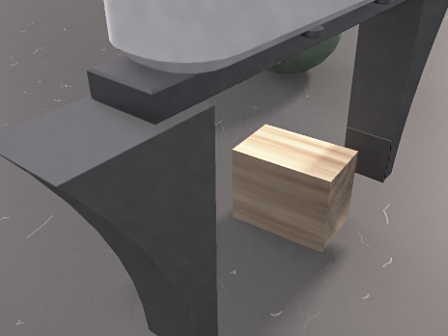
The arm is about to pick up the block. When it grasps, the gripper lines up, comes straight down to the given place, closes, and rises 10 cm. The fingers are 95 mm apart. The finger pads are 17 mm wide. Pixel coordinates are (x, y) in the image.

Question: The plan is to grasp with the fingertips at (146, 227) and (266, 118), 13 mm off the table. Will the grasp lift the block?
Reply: No.
